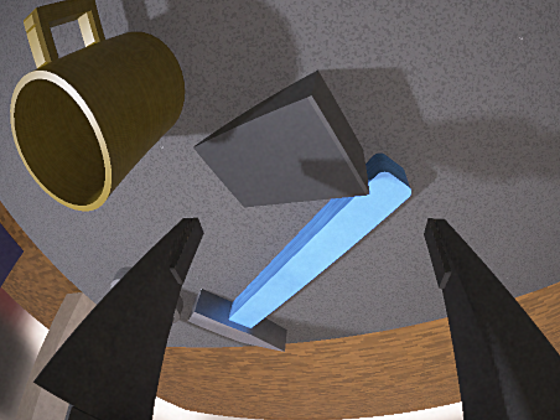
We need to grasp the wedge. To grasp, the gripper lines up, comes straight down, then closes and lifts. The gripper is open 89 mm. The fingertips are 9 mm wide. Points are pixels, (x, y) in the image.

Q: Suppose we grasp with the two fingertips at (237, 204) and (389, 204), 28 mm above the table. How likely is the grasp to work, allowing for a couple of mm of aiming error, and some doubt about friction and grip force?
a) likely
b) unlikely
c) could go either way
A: b
